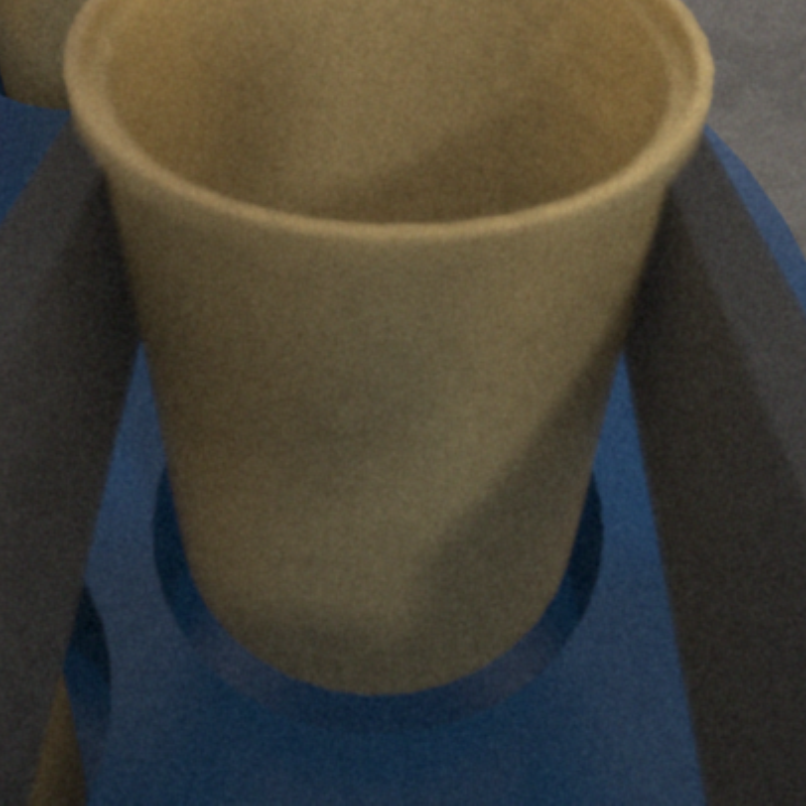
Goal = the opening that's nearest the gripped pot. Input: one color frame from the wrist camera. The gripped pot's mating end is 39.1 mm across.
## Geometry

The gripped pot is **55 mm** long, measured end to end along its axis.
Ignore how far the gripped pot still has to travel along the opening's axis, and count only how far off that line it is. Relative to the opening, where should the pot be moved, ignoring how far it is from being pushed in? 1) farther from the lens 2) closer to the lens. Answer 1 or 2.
1
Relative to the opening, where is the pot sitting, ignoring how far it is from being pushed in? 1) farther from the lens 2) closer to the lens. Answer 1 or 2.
2
